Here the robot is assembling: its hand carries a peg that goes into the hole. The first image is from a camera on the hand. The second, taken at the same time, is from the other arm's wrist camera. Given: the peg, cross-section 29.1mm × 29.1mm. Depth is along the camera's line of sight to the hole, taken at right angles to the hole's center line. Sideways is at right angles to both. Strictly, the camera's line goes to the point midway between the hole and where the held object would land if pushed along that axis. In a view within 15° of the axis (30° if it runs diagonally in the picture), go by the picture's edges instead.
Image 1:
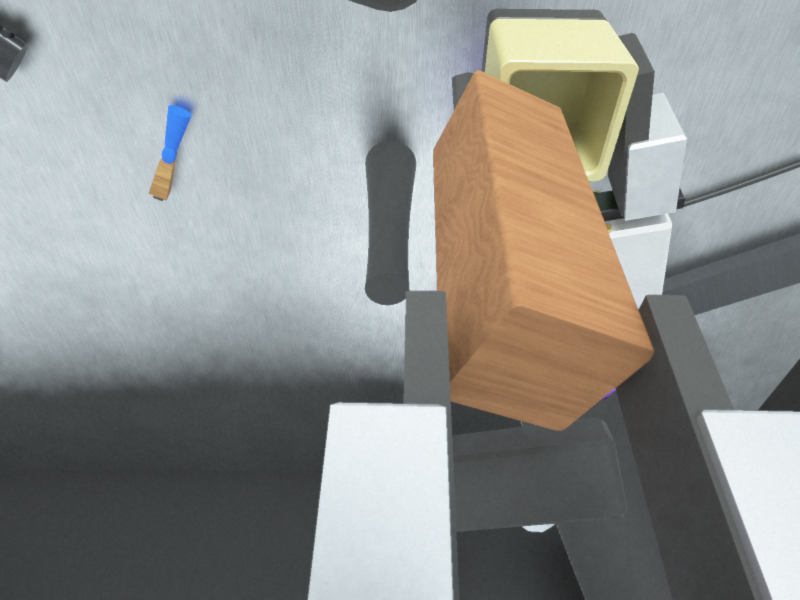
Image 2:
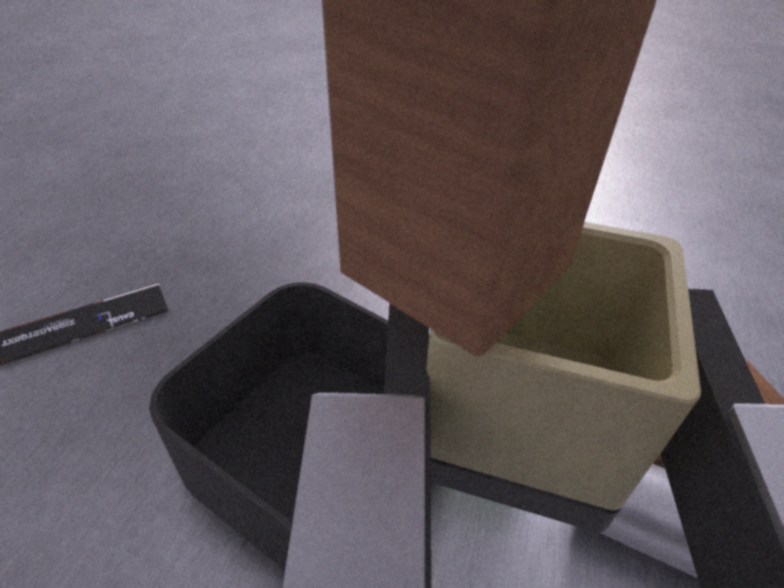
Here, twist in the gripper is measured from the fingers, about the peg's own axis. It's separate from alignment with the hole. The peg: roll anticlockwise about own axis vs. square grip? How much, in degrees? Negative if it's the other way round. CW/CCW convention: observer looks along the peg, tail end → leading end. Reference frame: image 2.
-23

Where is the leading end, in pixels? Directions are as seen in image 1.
(494, 132)

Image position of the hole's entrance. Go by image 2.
(567, 283)

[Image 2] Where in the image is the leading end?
(457, 265)

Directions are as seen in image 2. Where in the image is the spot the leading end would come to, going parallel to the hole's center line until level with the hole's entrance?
(456, 267)

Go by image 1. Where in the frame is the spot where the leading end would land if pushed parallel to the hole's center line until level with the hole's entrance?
(494, 131)

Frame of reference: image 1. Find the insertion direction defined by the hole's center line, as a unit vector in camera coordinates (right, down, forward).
[0.03, -0.71, 0.70]

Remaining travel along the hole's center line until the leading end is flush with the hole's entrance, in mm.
0 mm

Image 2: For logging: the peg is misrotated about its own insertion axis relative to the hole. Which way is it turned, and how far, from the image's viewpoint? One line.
clockwise 23 degrees

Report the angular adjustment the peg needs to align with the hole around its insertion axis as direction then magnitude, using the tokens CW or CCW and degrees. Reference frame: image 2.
CCW 23

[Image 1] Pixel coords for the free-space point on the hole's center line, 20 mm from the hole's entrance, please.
(569, 161)

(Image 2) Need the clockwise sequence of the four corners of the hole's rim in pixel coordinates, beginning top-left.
(489, 212), (665, 245), (676, 382), (452, 328)

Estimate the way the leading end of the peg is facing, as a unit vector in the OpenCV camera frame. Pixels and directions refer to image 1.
[0.03, -0.71, 0.70]

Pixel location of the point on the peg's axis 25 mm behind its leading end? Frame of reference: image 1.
(503, 177)

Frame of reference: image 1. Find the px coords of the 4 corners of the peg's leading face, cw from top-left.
(476, 68), (563, 109), (510, 185), (431, 153)

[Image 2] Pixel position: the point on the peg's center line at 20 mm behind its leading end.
(470, 161)

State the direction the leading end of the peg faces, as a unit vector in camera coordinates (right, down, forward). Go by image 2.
[-0.02, 0.72, 0.69]

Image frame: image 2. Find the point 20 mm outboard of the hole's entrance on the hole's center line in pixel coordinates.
(602, 179)

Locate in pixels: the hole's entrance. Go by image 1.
(557, 126)

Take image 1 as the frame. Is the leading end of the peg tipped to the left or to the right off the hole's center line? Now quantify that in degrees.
0°
